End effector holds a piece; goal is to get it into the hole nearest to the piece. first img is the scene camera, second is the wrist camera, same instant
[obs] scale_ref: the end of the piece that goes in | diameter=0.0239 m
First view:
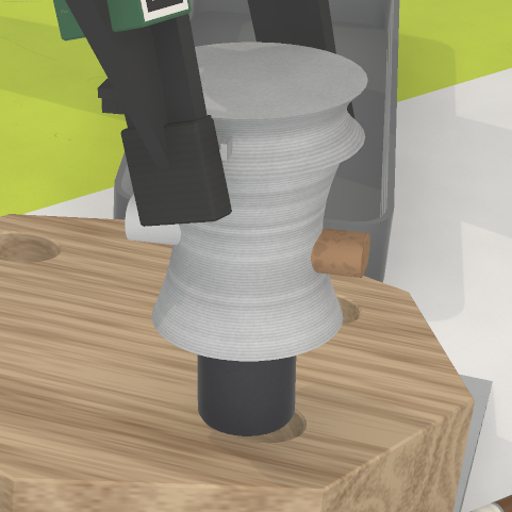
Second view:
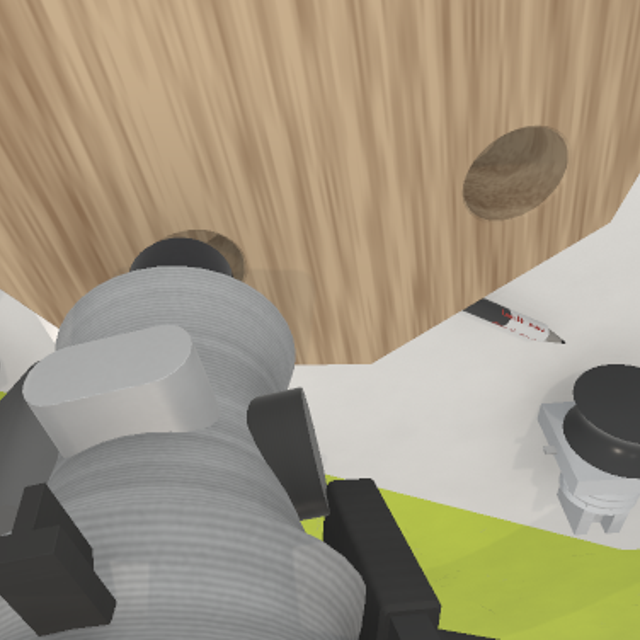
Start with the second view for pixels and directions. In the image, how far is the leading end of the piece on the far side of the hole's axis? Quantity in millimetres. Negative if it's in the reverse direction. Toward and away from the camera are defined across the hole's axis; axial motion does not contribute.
-1
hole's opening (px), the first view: (254, 417)
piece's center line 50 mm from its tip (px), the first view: (247, 226)
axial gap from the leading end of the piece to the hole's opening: 2 mm
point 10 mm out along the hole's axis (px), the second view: (197, 303)
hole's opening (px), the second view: (193, 274)
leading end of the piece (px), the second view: (181, 279)
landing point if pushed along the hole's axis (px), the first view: (245, 420)
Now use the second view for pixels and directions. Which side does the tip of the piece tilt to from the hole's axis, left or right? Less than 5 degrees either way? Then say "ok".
right
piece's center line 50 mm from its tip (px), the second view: (170, 469)
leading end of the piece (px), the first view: (246, 411)
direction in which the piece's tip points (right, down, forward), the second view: [-0.03, -0.53, 0.85]
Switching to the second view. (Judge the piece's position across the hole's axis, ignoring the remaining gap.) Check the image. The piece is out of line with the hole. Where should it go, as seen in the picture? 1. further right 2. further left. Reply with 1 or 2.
1
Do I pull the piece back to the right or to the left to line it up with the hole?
right
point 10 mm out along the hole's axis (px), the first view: (259, 381)
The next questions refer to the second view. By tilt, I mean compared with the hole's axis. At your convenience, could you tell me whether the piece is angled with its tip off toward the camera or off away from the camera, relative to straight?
Away
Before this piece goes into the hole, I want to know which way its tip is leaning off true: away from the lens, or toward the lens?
Away from the lens
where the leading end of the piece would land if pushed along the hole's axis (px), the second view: (180, 272)
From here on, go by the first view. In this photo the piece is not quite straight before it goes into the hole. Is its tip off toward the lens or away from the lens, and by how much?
Away from the lens, 4°
